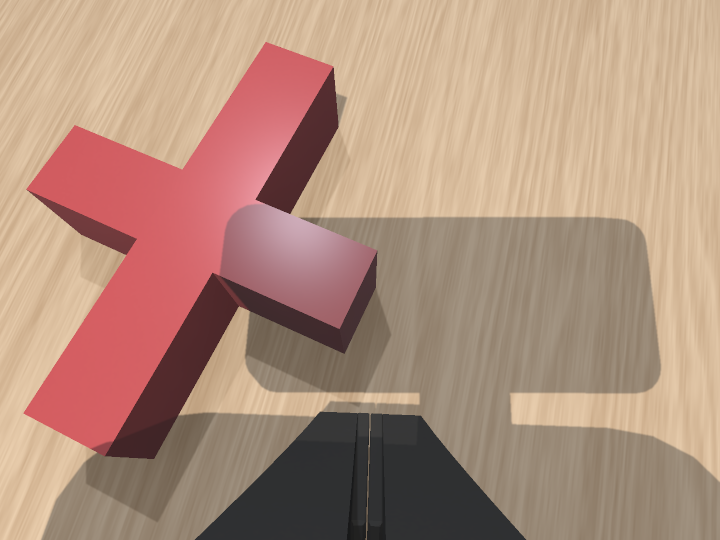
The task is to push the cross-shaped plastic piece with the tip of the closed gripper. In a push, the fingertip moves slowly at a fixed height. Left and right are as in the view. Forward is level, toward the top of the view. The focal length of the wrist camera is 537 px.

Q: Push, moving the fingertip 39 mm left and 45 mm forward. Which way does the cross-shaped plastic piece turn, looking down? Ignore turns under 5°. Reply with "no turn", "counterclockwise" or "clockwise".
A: no turn
